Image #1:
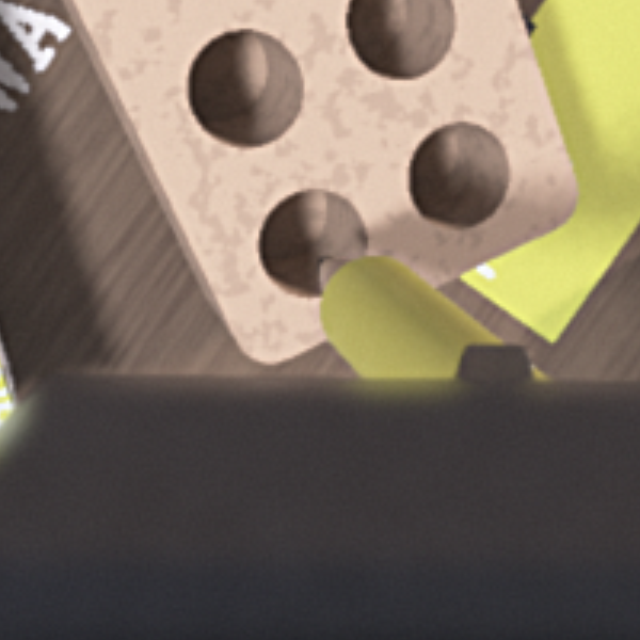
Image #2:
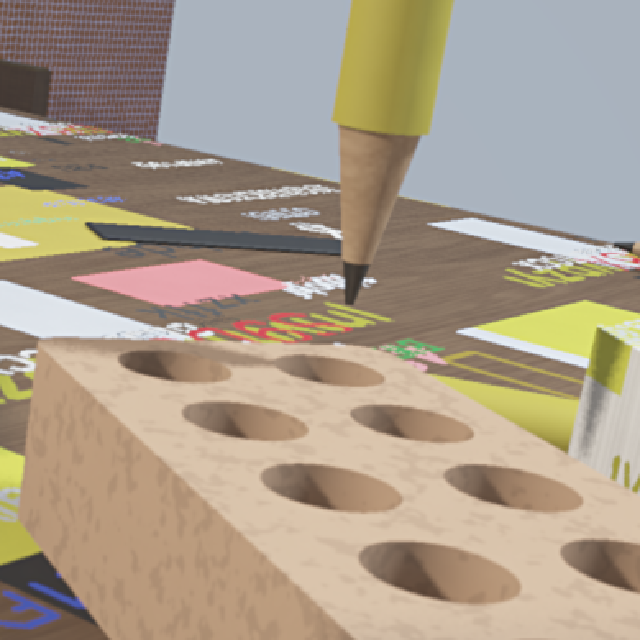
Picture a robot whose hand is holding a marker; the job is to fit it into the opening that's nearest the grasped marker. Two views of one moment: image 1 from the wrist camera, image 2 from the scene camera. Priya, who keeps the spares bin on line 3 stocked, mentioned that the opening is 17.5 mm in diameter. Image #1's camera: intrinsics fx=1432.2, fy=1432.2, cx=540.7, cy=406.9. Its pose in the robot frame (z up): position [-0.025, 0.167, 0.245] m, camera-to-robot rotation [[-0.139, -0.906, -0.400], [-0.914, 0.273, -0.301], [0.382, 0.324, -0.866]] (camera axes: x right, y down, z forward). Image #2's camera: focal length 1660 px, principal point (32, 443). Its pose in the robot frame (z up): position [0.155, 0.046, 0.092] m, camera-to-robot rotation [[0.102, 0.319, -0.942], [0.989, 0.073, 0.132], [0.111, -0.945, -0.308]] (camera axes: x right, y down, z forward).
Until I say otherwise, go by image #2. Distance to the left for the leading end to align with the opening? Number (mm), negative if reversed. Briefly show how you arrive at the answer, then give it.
Leading end at (349, 304), opening at (328, 370)
Gap along the axis ≈ 10.8 mm
Pushed straight in, it lands at (337, 371)
Its miss has a component of 8.9 px to the right
Scale that way ≈ 6.52 px/mm
Offset = 8.9 / 6.52 = 1.4 mm
So: +1.4

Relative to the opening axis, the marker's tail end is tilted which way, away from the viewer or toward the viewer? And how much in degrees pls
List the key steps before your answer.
If it were straight, the marker would be seen about 78° from end-on
It's seen about 78° from end-on
Its tail end leans 78 - 78 = 0°
So: 0°
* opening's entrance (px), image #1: (313, 244)
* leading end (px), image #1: (322, 260)
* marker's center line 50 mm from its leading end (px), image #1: (426, 358)
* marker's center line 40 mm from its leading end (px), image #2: (395, 38)
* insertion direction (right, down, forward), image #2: [-0.11, 0.94, 0.31]
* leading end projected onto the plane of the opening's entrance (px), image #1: (305, 244)

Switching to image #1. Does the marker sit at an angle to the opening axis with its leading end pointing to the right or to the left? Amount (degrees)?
0°

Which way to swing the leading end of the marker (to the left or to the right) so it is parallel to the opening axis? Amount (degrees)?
0°
